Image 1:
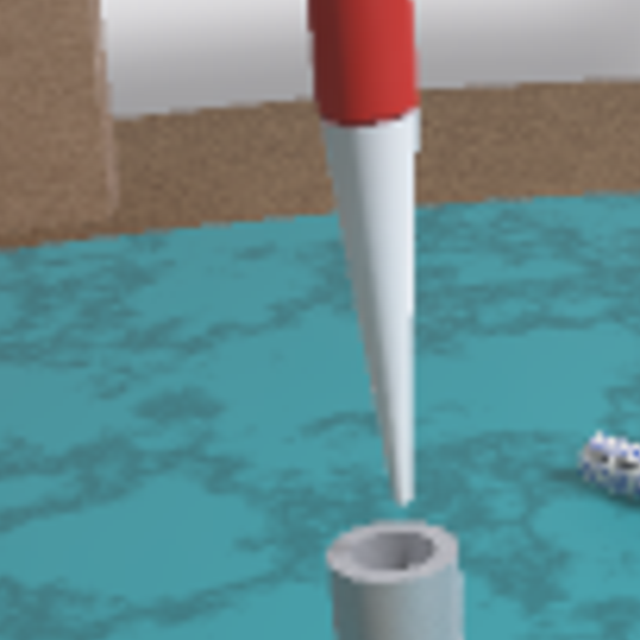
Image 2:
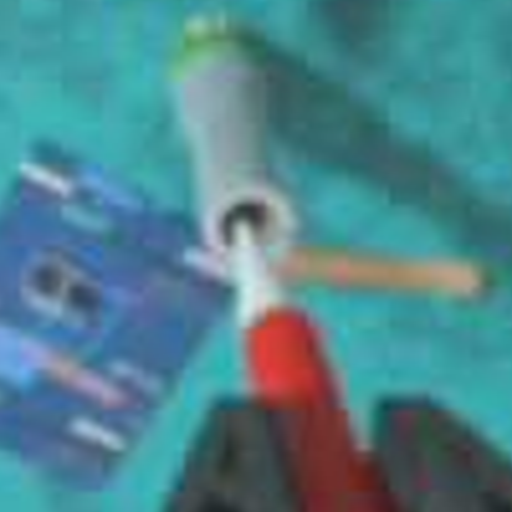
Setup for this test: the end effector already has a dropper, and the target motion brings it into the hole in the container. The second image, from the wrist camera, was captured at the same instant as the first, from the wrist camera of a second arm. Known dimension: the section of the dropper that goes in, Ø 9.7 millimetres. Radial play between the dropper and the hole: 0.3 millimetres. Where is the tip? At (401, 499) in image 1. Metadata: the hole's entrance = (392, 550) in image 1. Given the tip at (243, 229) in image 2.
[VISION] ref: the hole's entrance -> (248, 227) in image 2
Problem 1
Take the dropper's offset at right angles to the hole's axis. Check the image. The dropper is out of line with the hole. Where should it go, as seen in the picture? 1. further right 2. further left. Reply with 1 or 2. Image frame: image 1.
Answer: 2

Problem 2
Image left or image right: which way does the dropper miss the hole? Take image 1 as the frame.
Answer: Image right

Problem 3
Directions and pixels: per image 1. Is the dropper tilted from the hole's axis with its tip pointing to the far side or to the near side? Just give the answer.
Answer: Far side

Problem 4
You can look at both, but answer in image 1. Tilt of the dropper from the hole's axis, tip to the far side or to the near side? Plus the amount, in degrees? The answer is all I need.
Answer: 5 degrees to the far side

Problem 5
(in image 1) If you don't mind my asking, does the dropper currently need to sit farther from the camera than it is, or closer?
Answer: farther

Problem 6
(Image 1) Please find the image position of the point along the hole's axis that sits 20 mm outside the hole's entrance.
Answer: (381, 390)

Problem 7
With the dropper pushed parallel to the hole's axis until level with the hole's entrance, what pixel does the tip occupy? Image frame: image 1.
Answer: (405, 562)

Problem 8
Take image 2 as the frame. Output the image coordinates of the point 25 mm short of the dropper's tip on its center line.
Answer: (261, 284)

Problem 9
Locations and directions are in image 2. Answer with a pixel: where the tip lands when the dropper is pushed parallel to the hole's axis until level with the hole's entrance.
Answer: (240, 210)

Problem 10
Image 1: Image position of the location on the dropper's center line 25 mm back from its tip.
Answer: (383, 294)

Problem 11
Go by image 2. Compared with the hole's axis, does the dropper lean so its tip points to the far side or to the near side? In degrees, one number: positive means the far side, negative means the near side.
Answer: 5
